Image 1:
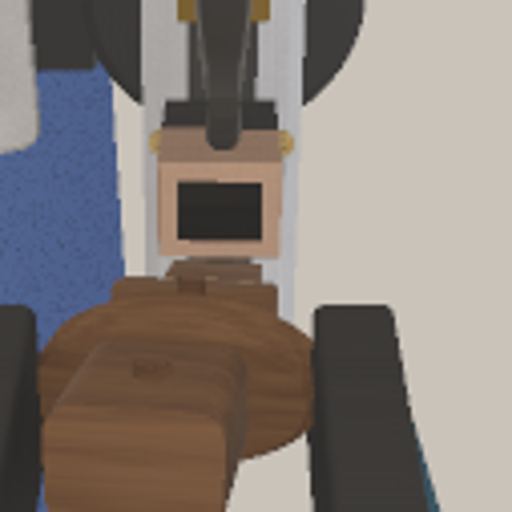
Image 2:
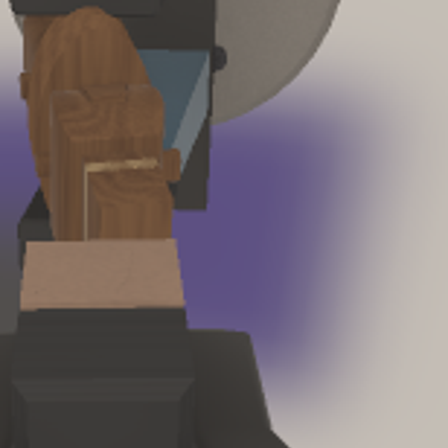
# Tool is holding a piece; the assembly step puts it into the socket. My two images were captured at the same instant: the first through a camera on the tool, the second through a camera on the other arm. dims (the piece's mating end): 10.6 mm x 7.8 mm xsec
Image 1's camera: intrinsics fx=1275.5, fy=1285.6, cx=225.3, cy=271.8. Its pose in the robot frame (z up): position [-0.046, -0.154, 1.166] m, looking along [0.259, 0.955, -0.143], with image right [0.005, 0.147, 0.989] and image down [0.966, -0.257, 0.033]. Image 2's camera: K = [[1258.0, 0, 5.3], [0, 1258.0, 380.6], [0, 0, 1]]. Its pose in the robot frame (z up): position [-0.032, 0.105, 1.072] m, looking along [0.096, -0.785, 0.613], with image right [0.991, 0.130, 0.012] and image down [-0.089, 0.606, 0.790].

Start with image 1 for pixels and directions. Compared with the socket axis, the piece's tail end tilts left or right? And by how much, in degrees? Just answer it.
7.8° left

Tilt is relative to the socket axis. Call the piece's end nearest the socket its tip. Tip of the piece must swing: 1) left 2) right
1

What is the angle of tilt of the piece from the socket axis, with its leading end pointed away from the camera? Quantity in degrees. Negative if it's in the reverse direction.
9.4

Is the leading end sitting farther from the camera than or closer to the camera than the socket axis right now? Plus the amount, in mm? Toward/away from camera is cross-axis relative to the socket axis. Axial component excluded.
3.6 mm farther

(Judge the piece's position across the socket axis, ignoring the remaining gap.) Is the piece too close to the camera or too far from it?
Too far

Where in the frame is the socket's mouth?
(219, 211)

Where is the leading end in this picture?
(218, 291)

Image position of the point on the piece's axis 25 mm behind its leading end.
(184, 362)

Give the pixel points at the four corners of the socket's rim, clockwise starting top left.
(176, 181), (262, 182), (261, 241), (177, 240)

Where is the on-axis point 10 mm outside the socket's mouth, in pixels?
(219, 243)

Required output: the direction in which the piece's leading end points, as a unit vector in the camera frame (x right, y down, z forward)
[0.13, -0.28, 0.95]

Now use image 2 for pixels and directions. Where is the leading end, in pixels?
(135, 249)

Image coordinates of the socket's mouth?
(101, 318)

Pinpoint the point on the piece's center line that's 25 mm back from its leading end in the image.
(96, 143)

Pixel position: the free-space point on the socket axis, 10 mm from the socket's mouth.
(101, 274)

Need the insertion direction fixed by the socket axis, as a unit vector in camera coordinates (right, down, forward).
[-0.06, 0.49, -0.87]

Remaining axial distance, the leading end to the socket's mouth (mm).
16.0 mm

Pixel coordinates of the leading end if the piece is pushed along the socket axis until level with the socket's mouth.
(140, 316)

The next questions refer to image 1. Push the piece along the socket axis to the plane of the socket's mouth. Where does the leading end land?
(218, 237)
